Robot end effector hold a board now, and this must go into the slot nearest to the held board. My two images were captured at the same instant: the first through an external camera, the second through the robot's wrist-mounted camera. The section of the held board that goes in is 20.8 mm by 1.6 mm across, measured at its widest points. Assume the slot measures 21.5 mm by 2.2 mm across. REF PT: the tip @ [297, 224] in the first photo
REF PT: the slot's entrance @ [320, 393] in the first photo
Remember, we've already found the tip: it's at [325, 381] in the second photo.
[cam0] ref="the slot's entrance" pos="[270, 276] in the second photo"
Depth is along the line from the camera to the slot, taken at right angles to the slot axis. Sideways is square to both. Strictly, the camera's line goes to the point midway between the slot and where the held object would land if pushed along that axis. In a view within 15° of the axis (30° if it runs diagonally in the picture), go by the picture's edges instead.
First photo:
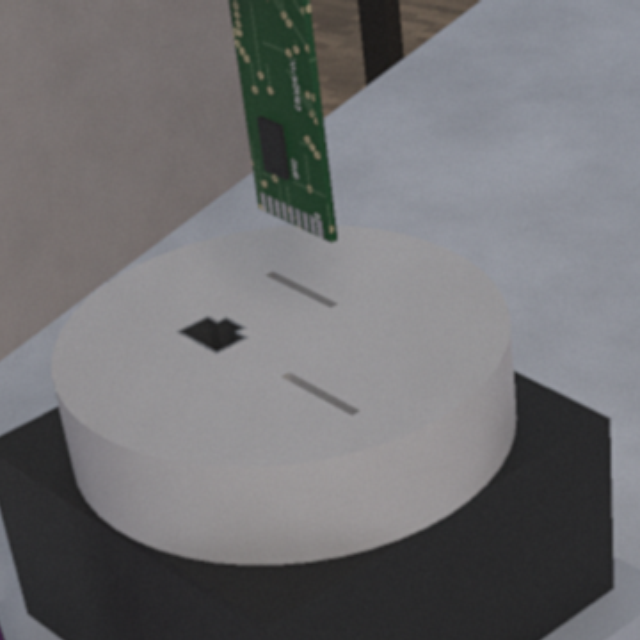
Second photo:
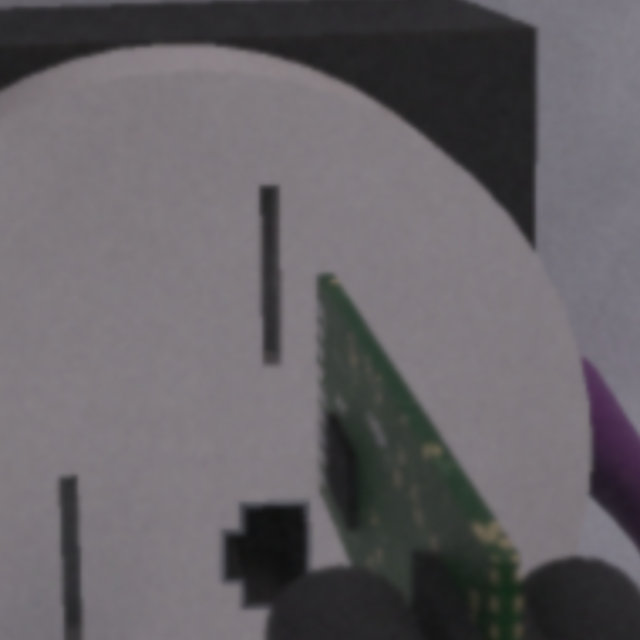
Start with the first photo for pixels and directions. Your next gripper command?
It's lined up and straight, so slide it straight in.
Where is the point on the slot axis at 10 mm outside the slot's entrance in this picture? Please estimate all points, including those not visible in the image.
[314, 350]
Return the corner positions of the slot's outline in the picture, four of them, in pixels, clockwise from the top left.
[280, 376], [289, 371], [360, 410], [352, 415]
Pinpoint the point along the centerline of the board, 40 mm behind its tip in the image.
[270, 17]
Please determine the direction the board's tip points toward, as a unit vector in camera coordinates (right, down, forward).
[0.03, 0.79, 0.61]
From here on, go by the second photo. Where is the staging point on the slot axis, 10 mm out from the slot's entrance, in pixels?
[283, 300]
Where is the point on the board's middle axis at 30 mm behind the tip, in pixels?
[393, 513]
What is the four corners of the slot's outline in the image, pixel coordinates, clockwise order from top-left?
[259, 185], [279, 184], [281, 365], [262, 366]
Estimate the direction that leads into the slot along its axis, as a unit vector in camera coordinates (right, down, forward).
[-0.02, -0.14, 0.99]
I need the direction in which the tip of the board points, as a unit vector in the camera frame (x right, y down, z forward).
[-0.01, -0.14, 0.99]
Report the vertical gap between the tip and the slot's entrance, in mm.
37.2 mm
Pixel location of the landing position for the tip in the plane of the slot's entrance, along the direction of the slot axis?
[270, 276]
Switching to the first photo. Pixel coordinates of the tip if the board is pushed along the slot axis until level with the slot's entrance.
[320, 393]
